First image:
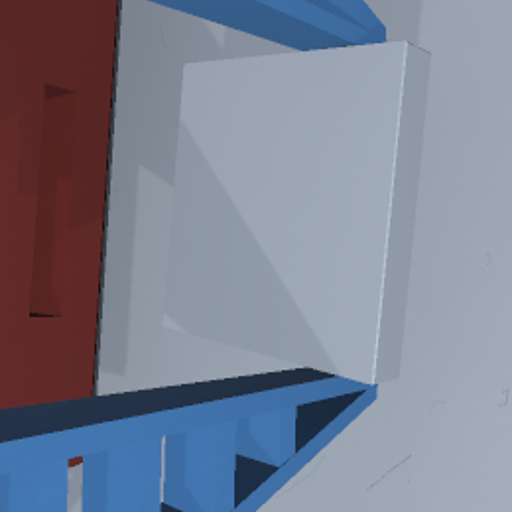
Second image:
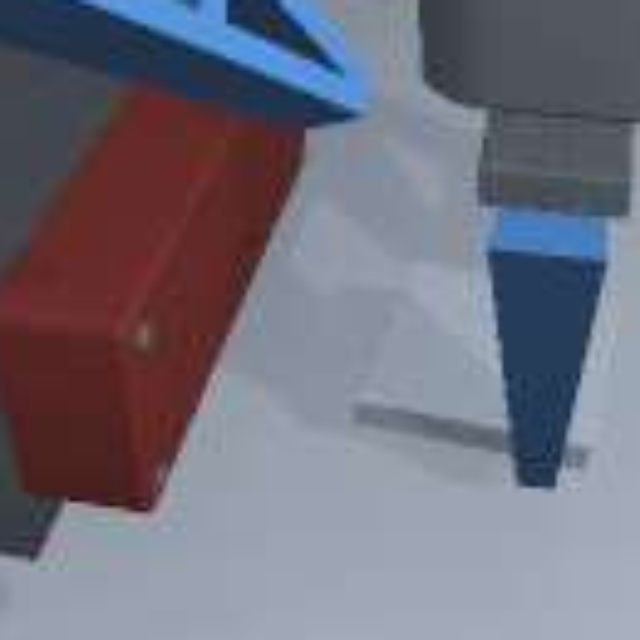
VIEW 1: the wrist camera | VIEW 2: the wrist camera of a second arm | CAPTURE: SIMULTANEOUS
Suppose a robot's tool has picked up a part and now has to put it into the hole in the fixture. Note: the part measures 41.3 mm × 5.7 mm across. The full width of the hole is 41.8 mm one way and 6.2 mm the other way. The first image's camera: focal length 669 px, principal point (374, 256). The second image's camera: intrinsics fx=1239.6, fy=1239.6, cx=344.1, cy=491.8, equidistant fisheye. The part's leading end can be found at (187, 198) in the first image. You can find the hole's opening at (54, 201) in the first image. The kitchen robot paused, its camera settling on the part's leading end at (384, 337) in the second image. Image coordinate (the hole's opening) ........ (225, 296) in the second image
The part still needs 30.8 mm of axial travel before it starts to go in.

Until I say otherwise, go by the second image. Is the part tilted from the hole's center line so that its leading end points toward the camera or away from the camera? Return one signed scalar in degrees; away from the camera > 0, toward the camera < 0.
4.2
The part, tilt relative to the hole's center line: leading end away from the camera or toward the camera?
away
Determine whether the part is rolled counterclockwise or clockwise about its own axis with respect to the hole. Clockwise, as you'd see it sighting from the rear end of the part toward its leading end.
counterclockwise
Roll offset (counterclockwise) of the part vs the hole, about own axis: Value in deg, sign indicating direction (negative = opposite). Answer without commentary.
2.2
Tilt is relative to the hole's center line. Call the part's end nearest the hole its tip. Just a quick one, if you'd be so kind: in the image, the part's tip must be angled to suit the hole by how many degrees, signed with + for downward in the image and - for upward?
+2.8°
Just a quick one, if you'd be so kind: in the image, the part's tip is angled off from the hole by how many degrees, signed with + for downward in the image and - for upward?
-2.8°
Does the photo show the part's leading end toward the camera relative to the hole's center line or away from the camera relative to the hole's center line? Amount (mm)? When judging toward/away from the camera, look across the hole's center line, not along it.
away, 4 mm
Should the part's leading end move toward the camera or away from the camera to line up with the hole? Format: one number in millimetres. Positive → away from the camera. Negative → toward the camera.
-4
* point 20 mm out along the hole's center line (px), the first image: (118, 198)
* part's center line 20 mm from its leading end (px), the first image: (275, 205)
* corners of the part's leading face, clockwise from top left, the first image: (183, 63), (212, 72), (191, 324), (161, 326)
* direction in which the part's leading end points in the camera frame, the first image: [-0.79, -0.11, 0.60]
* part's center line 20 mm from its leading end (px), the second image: (488, 357)
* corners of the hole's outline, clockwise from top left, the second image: (252, 222), (253, 247), (195, 379), (192, 352)
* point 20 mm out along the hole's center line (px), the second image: (328, 309)
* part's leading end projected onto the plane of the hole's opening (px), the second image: (227, 317)
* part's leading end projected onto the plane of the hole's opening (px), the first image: (81, 203)
